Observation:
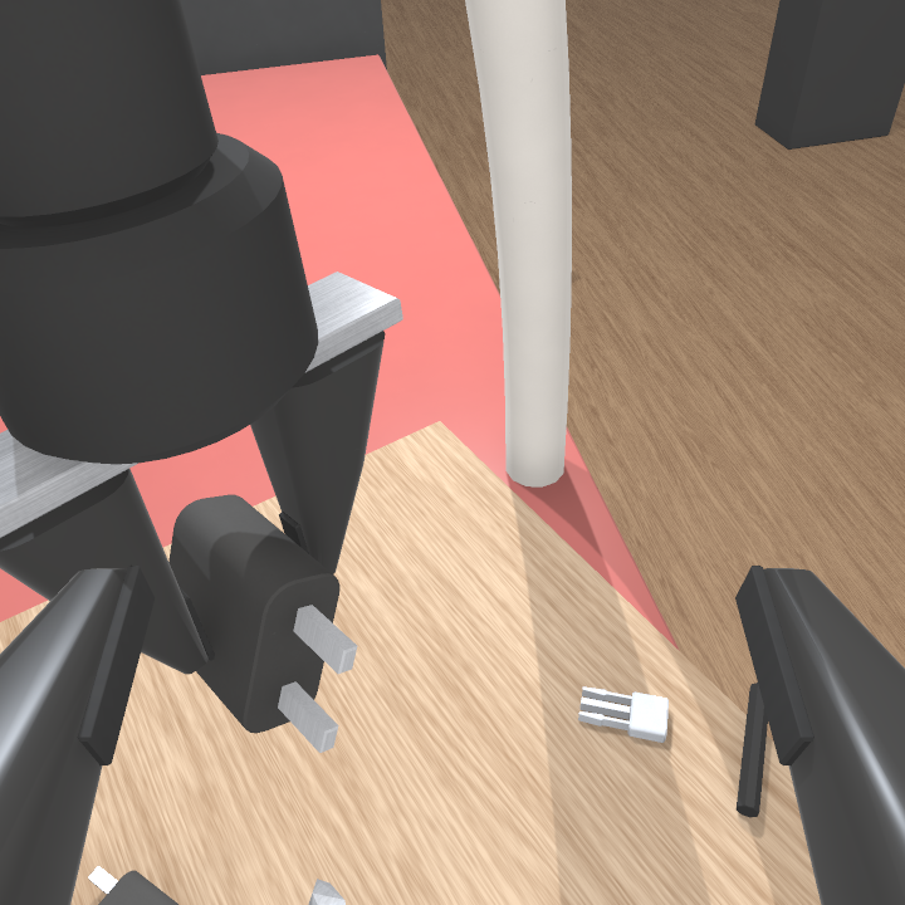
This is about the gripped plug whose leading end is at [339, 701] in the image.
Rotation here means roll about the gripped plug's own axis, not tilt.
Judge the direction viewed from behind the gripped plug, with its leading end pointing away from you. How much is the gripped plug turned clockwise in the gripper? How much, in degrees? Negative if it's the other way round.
-26.5

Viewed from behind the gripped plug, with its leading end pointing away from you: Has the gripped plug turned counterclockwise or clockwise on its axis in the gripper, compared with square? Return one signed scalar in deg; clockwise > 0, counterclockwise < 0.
-26.5

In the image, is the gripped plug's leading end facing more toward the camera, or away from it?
toward
